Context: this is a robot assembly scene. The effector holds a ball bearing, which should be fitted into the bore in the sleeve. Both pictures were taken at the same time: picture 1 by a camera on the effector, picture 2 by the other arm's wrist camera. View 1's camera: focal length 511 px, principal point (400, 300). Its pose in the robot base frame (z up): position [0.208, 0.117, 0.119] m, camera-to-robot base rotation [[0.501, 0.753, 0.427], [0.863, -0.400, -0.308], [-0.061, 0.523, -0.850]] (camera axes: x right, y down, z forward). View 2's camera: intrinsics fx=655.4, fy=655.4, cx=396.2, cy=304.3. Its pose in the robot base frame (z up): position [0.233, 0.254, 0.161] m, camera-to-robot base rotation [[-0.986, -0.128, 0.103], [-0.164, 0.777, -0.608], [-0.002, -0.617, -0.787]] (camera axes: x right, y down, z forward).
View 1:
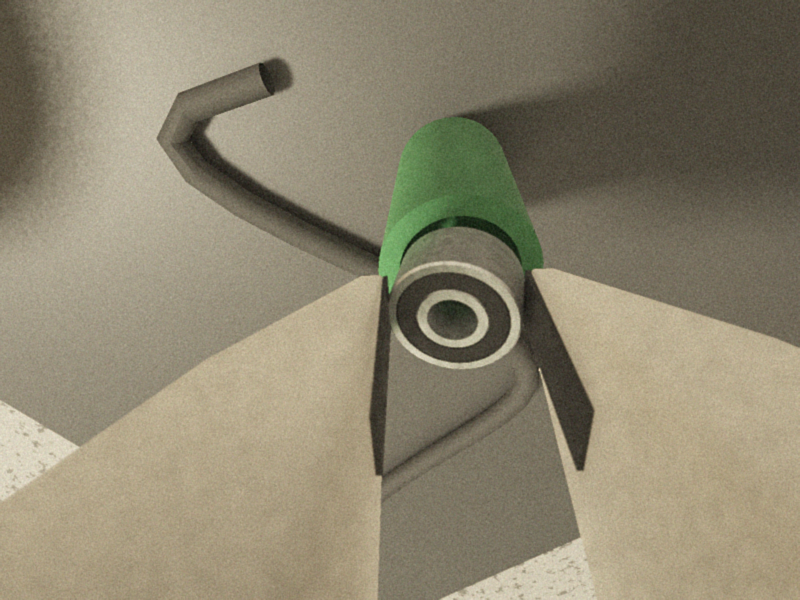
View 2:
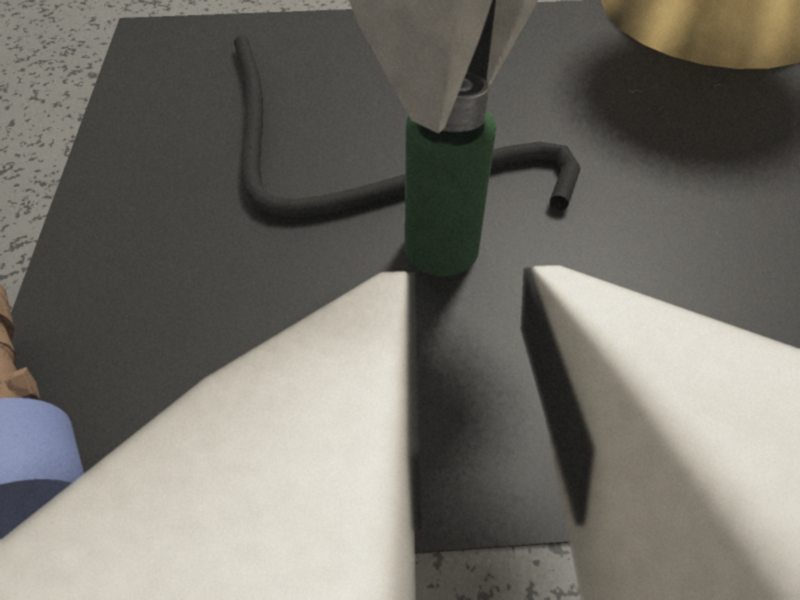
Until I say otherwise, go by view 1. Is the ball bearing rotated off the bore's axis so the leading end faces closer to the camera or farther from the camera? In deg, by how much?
Closer, 4.4°
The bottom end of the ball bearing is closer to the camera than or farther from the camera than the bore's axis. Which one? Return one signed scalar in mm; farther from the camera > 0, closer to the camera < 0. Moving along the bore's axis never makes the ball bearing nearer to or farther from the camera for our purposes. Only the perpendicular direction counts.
0
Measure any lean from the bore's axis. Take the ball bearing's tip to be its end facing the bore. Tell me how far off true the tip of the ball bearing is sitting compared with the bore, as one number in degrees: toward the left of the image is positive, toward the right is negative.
-9.8°
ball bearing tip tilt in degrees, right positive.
9.8
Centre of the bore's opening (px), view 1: (460, 272)
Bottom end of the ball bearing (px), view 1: (460, 281)
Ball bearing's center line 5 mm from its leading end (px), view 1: (456, 302)
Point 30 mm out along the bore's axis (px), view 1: (471, 412)
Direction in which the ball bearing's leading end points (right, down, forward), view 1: [0.22, -0.59, 0.78]
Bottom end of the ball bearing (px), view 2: (451, 116)
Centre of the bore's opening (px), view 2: (450, 124)
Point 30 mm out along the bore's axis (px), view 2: (458, 20)
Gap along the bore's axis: 3 mm
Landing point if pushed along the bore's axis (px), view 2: (450, 124)
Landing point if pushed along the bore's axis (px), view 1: (460, 272)
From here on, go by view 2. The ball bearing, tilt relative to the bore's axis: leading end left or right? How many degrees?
Left, 0.5°
